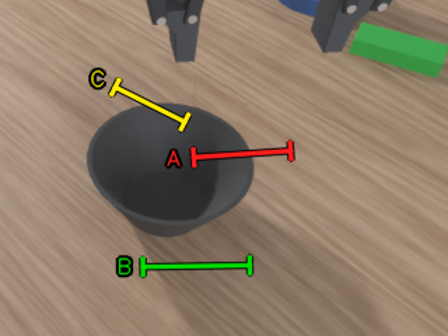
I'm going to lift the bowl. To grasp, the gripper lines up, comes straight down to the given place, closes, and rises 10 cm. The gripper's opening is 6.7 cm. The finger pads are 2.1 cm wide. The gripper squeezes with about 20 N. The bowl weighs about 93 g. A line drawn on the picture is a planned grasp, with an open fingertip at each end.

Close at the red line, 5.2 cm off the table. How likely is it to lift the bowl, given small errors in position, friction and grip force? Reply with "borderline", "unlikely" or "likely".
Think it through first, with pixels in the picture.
Open fingertips: (193, 157) and (290, 150)
Way in: clear.
Between the pads: nothing. They close 0.3 cm short of it.
Answer: unlikely
